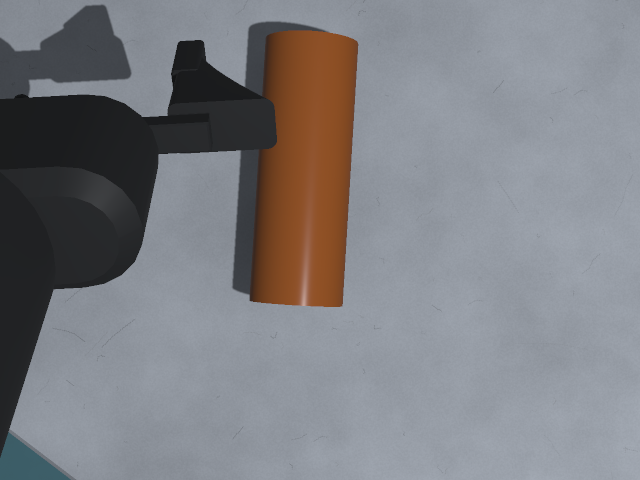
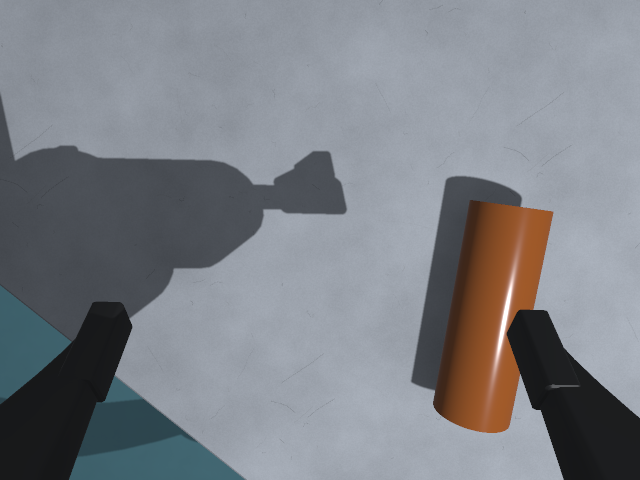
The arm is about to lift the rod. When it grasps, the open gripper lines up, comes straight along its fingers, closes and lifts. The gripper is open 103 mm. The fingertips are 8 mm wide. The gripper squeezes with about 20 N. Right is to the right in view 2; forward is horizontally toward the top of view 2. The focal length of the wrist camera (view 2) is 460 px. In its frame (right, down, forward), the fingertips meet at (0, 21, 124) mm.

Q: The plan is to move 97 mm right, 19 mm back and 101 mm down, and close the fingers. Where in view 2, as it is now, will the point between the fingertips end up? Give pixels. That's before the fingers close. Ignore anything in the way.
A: (514, 292)

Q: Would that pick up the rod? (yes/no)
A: yes

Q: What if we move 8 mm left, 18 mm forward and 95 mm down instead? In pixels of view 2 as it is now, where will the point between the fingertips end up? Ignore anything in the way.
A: (301, 219)

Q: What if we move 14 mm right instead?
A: (372, 318)

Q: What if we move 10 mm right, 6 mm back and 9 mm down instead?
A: (355, 328)

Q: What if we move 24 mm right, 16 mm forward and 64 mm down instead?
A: (377, 231)

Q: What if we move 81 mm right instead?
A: (618, 317)

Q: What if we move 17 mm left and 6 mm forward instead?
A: (258, 298)

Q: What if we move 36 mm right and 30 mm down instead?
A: (427, 290)
